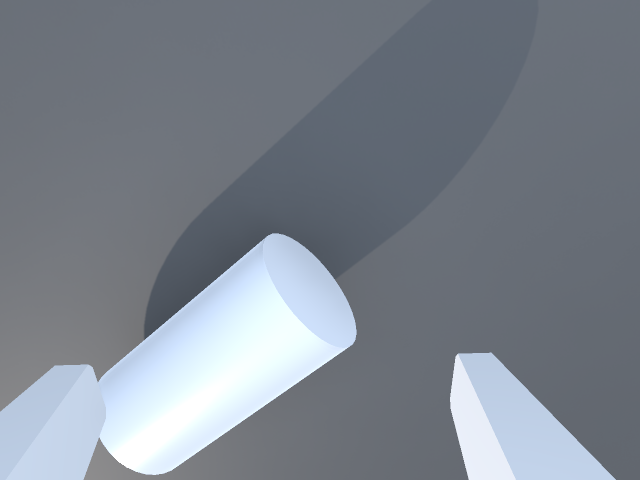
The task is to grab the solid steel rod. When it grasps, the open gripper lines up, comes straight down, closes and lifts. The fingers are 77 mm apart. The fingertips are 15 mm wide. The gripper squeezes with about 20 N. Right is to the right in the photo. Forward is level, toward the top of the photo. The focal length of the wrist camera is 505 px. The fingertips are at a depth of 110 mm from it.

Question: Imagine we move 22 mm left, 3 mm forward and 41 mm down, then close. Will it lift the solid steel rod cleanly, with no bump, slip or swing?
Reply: No
